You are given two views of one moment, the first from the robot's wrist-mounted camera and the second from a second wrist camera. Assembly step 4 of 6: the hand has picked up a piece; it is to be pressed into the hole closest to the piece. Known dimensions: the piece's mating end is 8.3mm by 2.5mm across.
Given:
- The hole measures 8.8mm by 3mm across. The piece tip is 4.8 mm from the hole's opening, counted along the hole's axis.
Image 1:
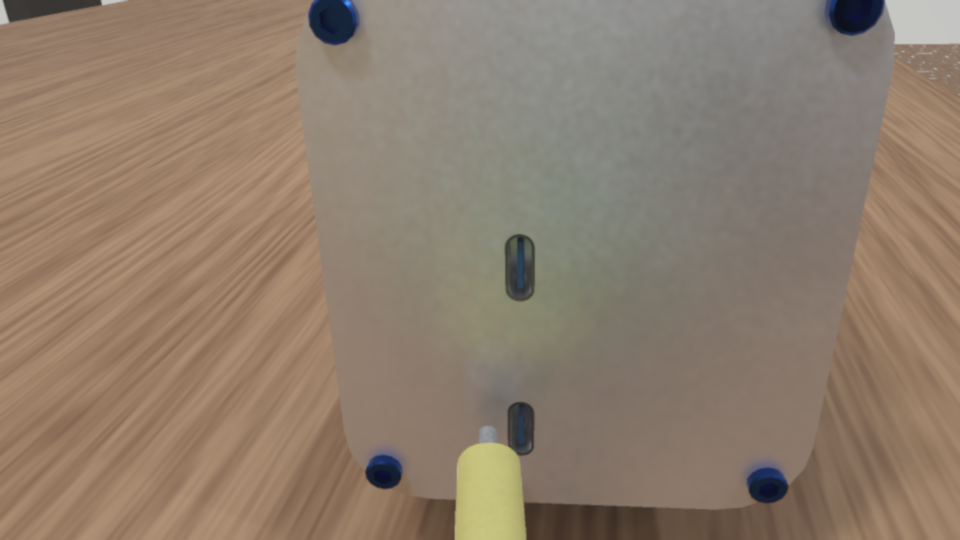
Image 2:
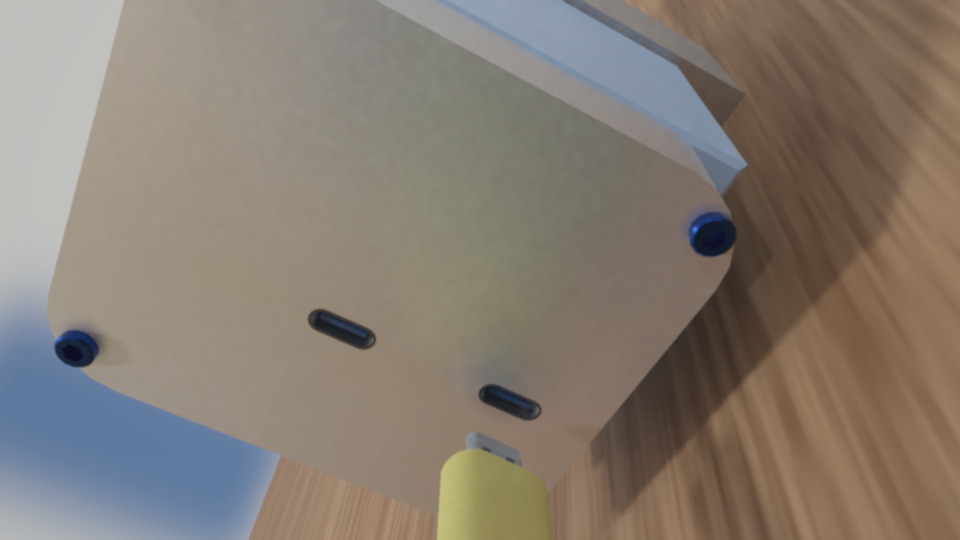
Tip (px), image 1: x=487, y=448
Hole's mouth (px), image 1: x=520, y=429
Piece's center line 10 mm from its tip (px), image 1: x=488, y=500
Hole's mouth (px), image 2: x=510, y=402
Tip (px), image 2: x=493, y=446
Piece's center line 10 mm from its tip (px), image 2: x=495, y=497
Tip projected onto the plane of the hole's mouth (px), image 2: x=494, y=422
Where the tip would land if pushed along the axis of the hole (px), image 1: x=490, y=427

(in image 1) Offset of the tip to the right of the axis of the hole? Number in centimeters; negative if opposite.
-0.44

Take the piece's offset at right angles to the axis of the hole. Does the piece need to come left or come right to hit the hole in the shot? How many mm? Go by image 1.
Right, 4.4 mm

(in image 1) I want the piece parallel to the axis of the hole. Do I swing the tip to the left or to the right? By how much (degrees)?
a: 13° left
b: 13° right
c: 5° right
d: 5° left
c

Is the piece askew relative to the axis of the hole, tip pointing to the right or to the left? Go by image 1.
Left

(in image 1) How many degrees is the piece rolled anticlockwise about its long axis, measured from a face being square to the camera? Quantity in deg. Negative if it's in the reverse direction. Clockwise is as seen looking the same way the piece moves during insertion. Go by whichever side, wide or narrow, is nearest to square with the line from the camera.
-1

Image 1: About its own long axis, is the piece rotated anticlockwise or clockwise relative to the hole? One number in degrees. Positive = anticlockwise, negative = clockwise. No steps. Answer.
-2

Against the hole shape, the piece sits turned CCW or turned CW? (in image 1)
CW
